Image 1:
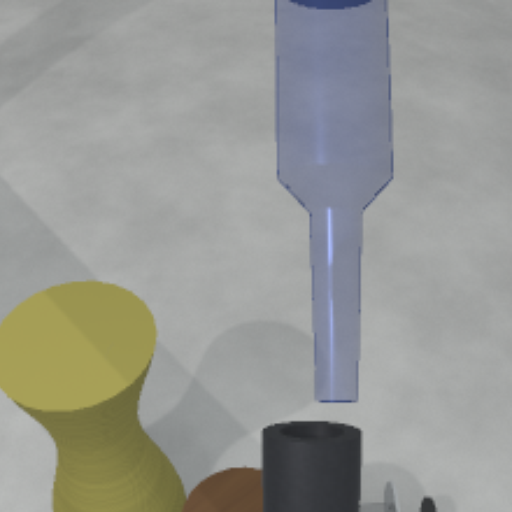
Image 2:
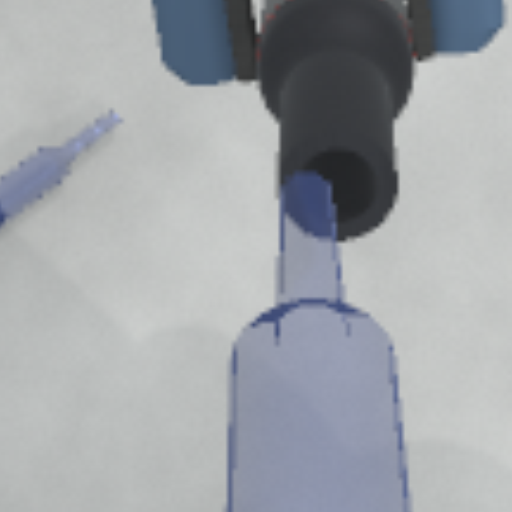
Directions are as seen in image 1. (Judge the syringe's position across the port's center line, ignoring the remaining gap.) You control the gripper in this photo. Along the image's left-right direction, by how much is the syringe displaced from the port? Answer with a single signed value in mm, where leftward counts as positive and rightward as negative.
-2 mm
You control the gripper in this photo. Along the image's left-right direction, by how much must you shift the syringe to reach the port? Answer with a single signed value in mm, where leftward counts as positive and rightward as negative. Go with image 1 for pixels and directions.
+2 mm
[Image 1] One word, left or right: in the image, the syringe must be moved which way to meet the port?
left
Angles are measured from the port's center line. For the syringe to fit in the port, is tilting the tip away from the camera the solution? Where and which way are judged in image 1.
Yes
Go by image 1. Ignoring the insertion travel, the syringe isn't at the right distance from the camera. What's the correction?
Move it farther from the camera.
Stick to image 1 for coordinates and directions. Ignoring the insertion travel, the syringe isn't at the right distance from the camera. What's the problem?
It's too close to the camera.
